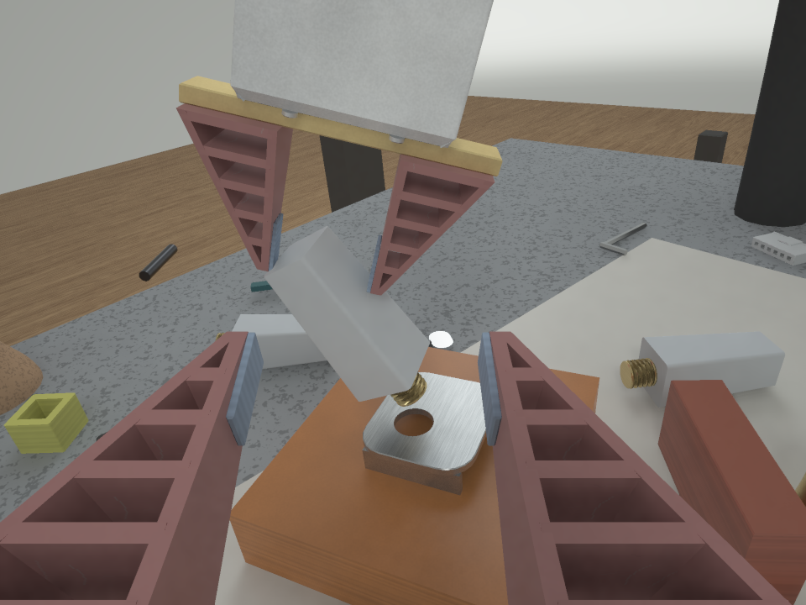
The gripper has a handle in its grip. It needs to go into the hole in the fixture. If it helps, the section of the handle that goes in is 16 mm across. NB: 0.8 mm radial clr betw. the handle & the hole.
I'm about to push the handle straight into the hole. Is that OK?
Not yet. Tilt the handle's back end 29° to the right and 4° nearer to the camera, pivoting on its bottom. Shift the handle 0.1 cm to the left and 0.4 cm nearer to the camera. Then slide it straight in.

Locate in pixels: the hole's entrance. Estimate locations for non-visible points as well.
[413, 421]

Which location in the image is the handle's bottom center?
[412, 393]

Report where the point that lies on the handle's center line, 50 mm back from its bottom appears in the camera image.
[343, 308]

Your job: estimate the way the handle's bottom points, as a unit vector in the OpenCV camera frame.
[0.56, 0.73, 0.40]

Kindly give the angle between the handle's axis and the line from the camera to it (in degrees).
59°

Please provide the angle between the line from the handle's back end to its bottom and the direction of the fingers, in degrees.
47°

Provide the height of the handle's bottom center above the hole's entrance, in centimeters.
1.2 cm

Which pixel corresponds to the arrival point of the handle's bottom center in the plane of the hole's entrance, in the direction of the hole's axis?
[414, 415]
